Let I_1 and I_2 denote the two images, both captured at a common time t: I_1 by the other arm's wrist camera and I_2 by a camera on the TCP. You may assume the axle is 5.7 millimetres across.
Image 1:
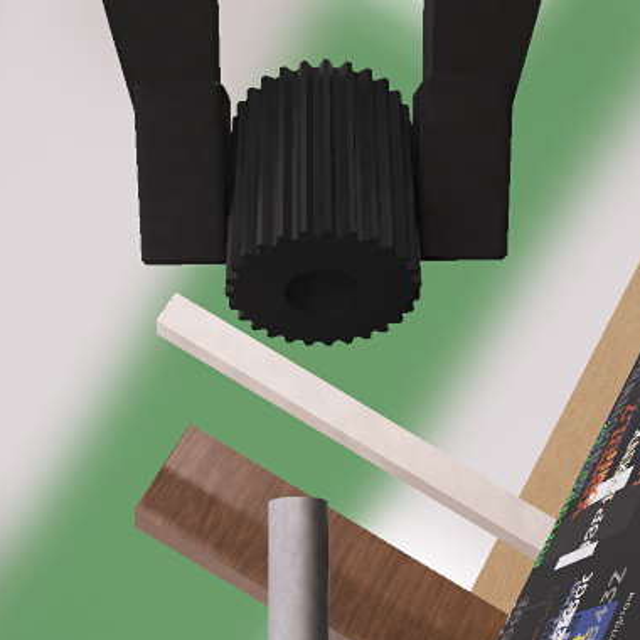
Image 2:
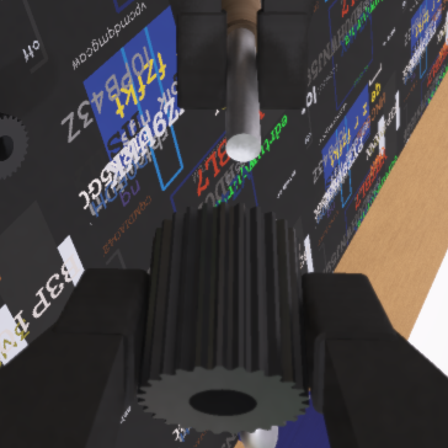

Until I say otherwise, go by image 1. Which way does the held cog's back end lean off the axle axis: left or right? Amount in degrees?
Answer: 0°

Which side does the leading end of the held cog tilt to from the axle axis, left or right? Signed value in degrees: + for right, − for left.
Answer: 0

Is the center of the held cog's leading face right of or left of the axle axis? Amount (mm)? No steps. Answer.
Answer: 3 mm right

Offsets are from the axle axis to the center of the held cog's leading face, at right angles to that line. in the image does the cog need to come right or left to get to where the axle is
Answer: left

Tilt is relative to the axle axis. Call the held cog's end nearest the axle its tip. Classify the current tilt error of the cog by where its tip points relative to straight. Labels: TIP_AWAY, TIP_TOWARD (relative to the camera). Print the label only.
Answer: TIP_TOWARD

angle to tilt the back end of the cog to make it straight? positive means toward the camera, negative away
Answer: +11°

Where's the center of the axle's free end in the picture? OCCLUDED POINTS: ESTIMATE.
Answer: (298, 502)

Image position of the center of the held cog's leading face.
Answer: (322, 293)

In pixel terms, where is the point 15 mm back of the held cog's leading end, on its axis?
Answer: (321, 177)

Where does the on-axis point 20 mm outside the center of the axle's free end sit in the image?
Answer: (296, 308)

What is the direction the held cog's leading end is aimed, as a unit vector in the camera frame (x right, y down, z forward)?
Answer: [-0.01, 0.91, -0.41]

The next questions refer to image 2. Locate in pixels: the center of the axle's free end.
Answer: (243, 147)

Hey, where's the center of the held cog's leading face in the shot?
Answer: (225, 245)

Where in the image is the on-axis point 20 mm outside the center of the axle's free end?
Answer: (245, 237)

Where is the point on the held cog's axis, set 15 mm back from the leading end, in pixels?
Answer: (223, 350)

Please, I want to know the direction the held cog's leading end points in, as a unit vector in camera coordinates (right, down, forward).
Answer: [0.04, -0.73, 0.68]

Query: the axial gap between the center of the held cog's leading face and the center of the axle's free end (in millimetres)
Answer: 22

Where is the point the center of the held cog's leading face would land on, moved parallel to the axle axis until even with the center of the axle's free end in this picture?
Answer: (226, 147)

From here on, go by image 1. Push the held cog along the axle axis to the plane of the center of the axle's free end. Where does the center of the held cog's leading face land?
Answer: (325, 502)
